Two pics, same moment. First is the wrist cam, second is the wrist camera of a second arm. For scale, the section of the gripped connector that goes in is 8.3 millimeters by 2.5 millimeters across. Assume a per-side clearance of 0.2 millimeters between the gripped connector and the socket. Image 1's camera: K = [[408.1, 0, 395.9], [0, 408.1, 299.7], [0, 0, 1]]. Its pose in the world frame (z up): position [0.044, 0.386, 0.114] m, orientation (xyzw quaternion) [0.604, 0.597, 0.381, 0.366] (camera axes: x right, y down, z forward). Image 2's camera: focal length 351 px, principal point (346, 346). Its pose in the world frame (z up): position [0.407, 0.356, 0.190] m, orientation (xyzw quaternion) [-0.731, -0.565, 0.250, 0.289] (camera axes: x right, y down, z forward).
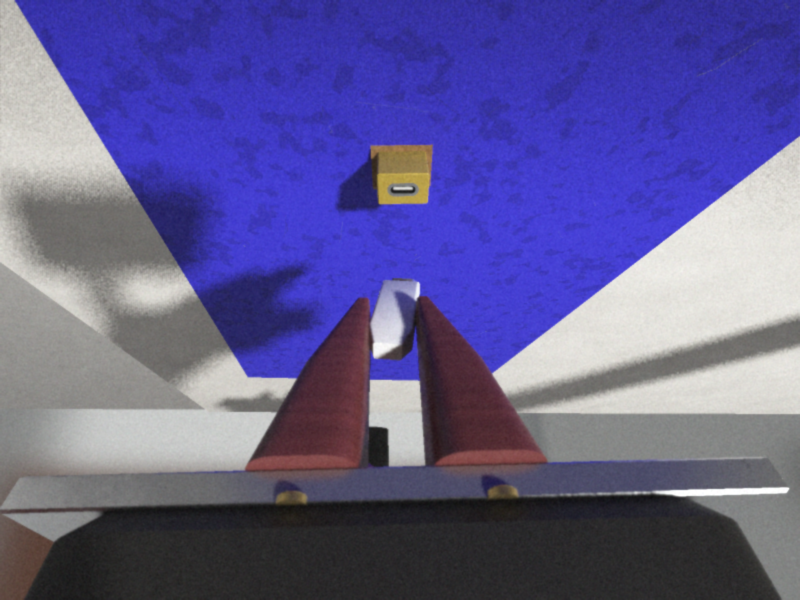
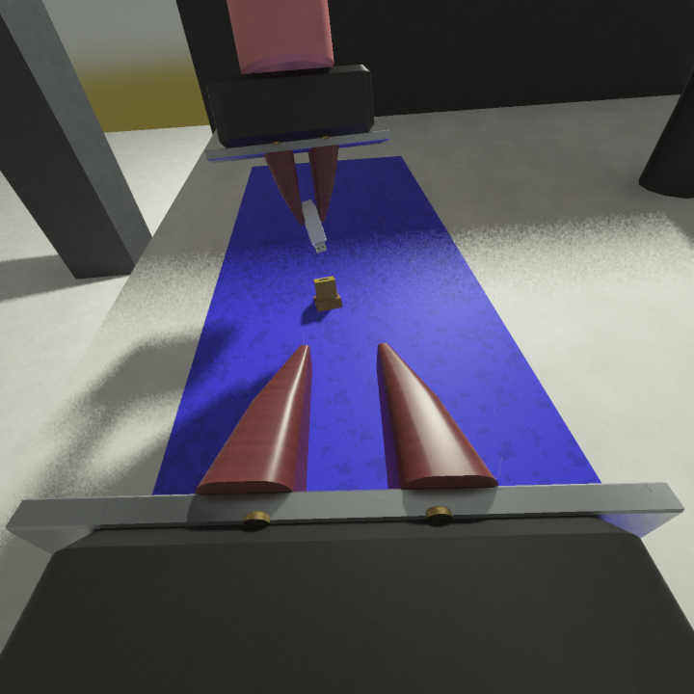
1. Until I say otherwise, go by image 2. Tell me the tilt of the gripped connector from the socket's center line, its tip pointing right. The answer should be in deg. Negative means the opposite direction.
10

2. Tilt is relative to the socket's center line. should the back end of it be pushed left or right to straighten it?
right

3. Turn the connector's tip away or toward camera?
away

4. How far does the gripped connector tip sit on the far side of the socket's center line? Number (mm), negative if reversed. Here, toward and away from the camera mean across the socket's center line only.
-17.8

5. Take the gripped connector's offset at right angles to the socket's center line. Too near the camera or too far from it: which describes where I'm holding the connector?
Too near the camera.
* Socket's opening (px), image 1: (403, 189)
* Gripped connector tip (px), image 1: (403, 281)
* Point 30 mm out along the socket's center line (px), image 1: (406, 244)
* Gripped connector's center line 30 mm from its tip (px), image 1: (392, 331)
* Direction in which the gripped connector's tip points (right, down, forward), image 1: [0.11, -0.49, 0.87]
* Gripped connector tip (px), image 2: (322, 252)
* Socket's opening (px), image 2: (324, 279)
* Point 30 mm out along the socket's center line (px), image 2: (319, 244)
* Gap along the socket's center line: 27.0 mm
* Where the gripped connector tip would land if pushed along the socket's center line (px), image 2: (326, 285)
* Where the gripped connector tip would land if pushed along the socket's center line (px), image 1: (400, 232)

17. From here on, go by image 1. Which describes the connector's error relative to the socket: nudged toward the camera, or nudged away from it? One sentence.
It's nudged away from the camera.

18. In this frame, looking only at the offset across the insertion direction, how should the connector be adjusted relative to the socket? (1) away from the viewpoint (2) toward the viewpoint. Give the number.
2

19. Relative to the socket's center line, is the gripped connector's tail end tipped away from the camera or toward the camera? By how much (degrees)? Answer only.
Toward, 17 deg

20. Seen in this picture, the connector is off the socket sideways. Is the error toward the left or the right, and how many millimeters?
Toward the left, 1.6 mm
